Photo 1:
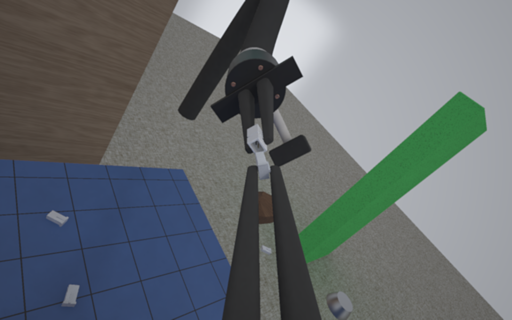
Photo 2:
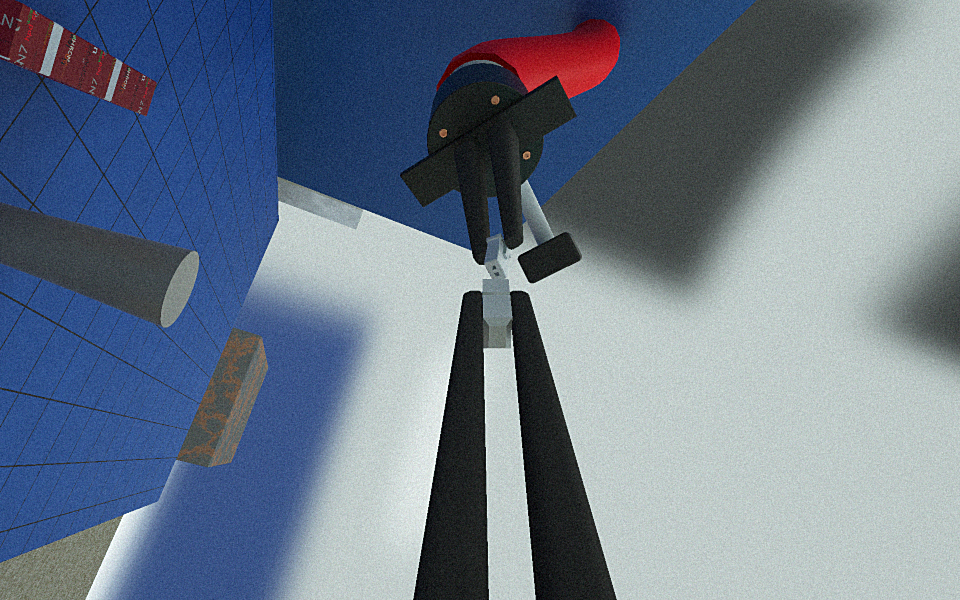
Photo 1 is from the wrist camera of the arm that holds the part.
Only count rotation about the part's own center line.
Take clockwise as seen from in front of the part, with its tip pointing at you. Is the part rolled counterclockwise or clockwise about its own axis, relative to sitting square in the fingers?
clockwise
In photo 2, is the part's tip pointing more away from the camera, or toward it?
toward
